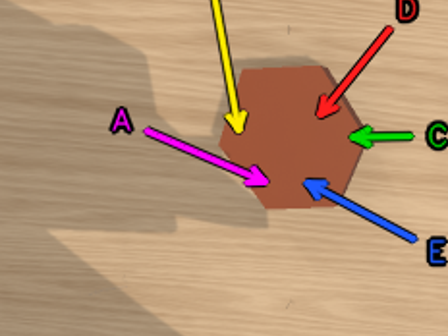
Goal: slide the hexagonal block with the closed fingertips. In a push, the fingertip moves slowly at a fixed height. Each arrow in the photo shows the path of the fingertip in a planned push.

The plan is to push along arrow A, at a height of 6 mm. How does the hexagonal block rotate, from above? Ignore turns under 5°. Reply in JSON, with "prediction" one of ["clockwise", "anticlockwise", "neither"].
{"prediction": "anticlockwise"}
